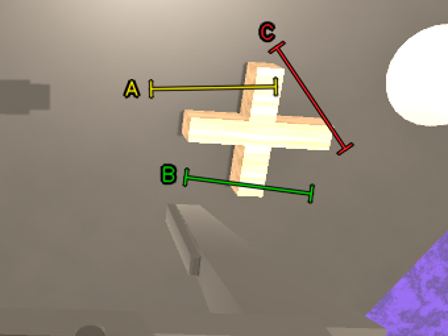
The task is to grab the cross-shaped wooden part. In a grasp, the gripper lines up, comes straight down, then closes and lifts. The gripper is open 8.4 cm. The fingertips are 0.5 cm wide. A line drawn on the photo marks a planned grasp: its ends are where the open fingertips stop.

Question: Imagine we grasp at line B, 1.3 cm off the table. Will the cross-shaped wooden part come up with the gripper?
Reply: Yes
